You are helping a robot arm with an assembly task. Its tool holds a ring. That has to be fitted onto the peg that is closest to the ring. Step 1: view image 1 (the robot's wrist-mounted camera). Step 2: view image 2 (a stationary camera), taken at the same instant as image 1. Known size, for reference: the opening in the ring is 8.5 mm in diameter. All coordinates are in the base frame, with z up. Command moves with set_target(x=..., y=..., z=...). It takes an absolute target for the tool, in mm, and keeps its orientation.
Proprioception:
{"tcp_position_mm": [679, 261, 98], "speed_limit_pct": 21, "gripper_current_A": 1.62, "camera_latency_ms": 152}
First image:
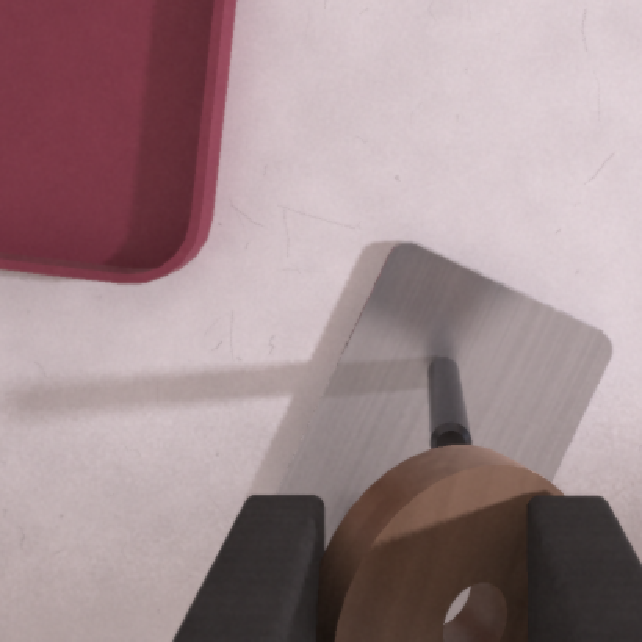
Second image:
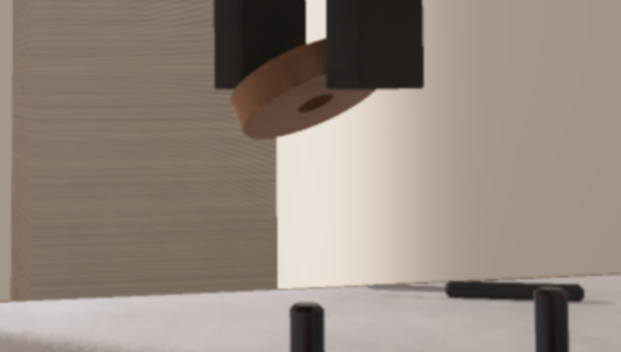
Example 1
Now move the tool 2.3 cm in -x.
set_target(x=656, y=261, z=98)
